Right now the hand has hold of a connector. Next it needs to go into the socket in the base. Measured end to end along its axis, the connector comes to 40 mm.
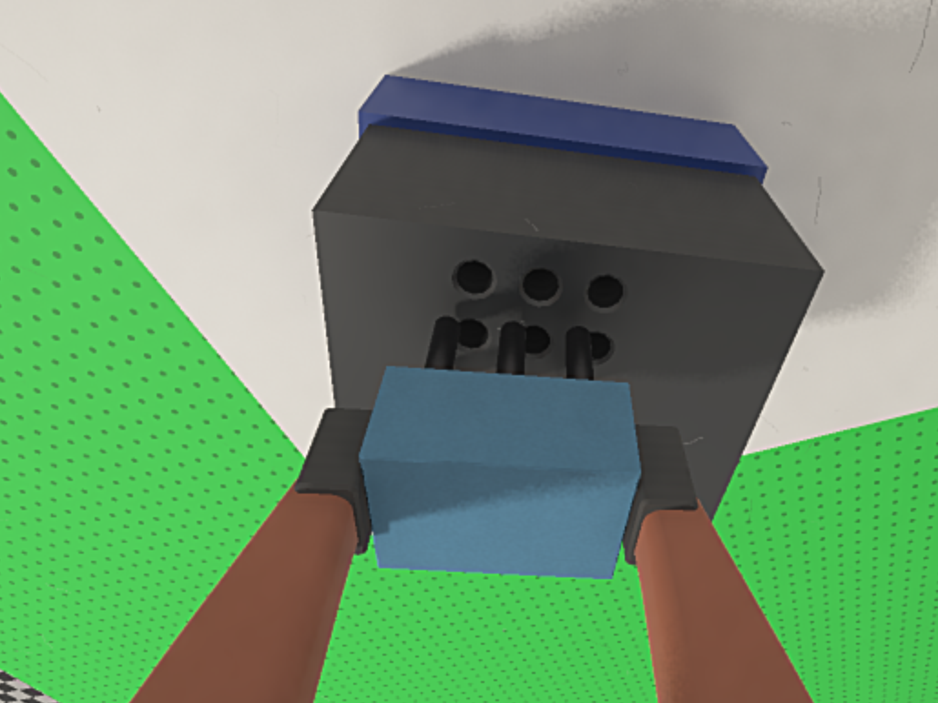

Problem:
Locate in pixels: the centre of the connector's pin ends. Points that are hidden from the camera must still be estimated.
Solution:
(511, 358)
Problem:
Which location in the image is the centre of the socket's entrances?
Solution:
(536, 315)
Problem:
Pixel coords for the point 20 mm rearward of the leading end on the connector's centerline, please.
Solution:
(506, 429)
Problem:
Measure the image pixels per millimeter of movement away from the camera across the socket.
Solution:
4.6
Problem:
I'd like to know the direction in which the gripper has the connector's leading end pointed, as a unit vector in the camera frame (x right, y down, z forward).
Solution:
[0.00, -0.68, 0.73]
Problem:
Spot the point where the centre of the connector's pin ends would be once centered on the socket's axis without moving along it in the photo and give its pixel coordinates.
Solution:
(536, 326)
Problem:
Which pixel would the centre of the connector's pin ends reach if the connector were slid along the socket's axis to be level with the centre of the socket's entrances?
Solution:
(512, 347)
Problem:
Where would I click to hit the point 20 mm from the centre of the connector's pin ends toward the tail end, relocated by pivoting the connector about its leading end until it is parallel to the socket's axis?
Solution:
(508, 426)
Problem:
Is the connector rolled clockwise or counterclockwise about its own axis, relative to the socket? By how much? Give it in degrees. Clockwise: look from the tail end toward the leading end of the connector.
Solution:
2 deg counterclockwise
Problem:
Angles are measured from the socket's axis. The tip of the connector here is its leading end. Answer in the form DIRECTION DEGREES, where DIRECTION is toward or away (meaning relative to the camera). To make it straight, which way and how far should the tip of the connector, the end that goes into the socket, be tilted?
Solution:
away 2
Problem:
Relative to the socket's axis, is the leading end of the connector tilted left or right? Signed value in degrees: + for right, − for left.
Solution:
1
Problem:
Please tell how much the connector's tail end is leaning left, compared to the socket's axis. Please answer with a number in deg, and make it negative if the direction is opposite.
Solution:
1
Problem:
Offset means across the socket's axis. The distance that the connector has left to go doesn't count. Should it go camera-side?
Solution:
Yes.
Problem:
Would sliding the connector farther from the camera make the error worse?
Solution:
Yes
